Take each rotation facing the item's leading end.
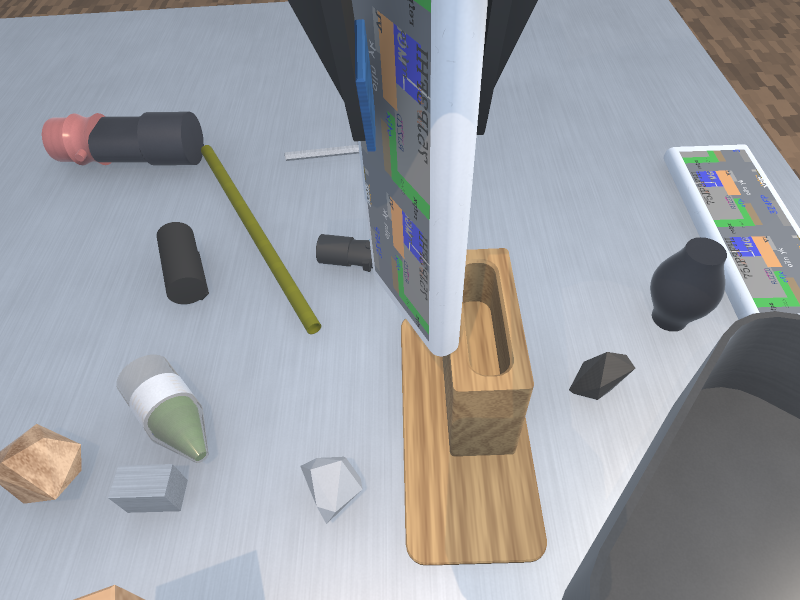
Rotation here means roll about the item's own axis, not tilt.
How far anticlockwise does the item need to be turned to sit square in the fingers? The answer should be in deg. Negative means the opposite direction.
30
